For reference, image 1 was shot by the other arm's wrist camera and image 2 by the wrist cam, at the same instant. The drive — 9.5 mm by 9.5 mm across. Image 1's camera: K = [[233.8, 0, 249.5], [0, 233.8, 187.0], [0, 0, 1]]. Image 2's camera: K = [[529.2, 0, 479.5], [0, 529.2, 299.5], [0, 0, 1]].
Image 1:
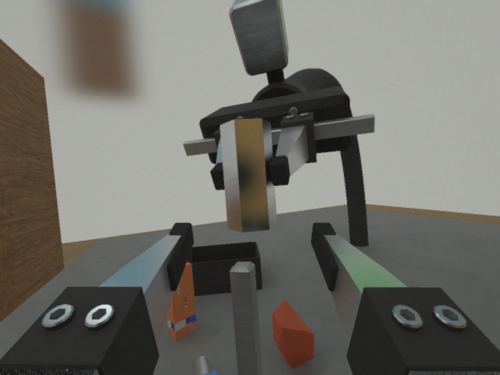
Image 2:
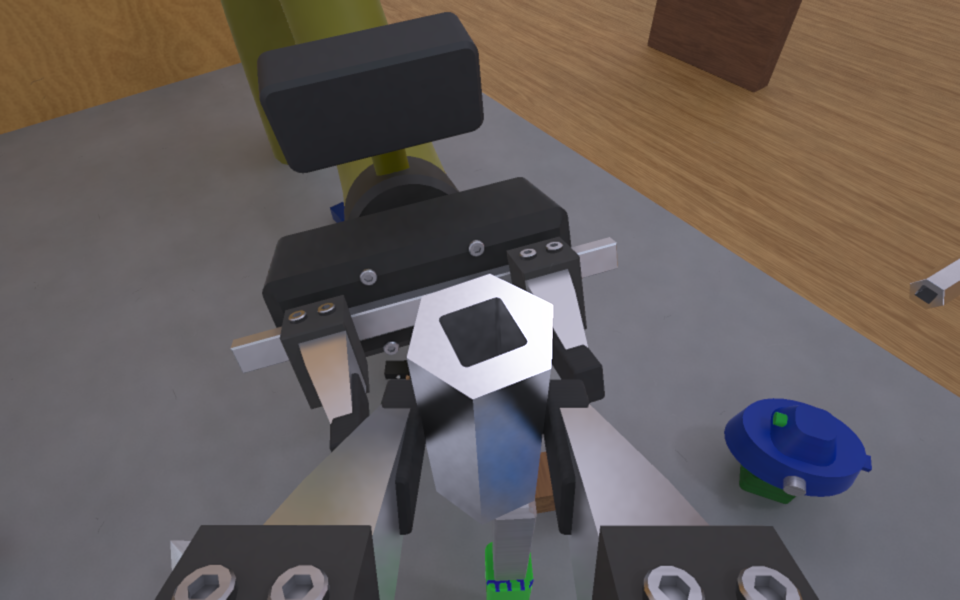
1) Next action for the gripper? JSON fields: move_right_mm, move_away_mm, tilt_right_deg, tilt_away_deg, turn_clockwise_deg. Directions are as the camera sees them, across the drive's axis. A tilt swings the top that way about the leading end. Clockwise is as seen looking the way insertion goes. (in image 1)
{"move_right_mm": -6.0, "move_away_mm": 0.9, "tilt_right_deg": 0, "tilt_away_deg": 1, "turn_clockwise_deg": 21}
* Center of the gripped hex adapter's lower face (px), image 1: [252, 226]
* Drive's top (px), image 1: [242, 264]
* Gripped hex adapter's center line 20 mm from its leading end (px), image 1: [249, 181]
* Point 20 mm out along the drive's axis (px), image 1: [238, 220]
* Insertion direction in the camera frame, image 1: [0.08, 1.00, 0.04]
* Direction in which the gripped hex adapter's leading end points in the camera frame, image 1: [0.07, 1.00, 0.06]
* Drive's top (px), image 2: [514, 495]
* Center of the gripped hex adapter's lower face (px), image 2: [487, 469]
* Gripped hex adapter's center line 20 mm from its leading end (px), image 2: [485, 420]
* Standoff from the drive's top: 16.7 mm
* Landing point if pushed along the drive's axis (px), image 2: [488, 500]
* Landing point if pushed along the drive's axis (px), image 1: [255, 263]
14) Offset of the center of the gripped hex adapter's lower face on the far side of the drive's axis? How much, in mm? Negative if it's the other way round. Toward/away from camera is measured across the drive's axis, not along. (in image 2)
-1.4
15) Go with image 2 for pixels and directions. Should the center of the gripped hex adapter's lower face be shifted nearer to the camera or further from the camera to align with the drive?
Further
